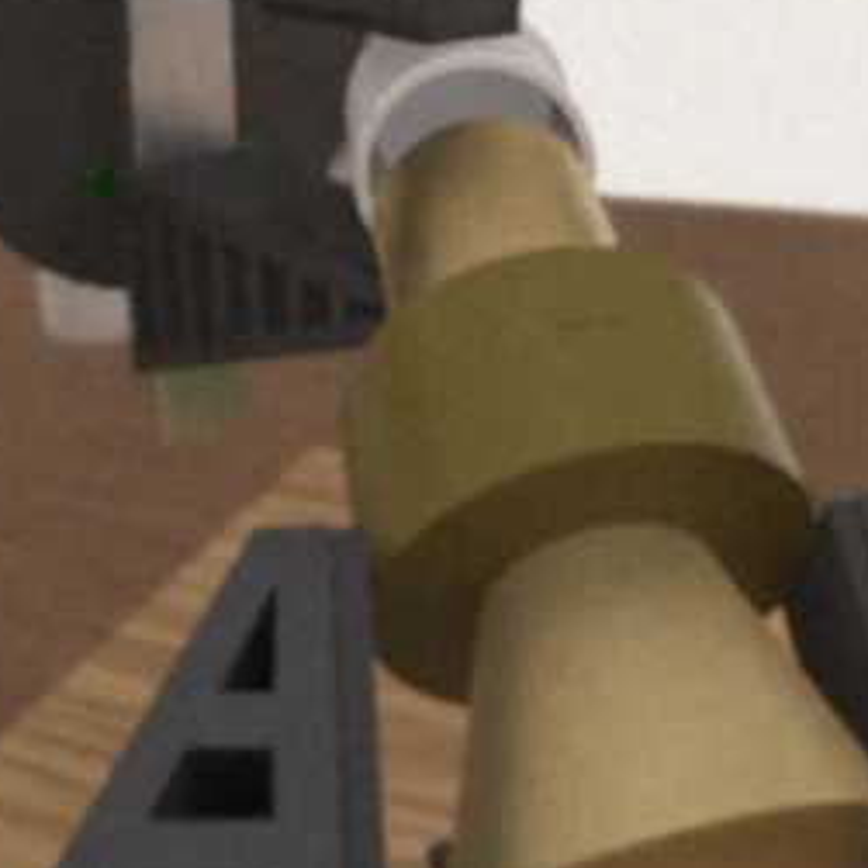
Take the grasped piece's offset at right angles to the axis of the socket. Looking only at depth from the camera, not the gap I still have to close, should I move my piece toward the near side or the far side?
Toward the near side.
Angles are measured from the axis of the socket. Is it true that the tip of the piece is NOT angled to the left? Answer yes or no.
no
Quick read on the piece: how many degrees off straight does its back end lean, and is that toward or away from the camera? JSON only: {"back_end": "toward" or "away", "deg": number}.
{"back_end": "away", "deg": 21}
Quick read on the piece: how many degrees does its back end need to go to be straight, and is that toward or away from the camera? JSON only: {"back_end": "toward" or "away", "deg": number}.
{"back_end": "toward", "deg": 21}
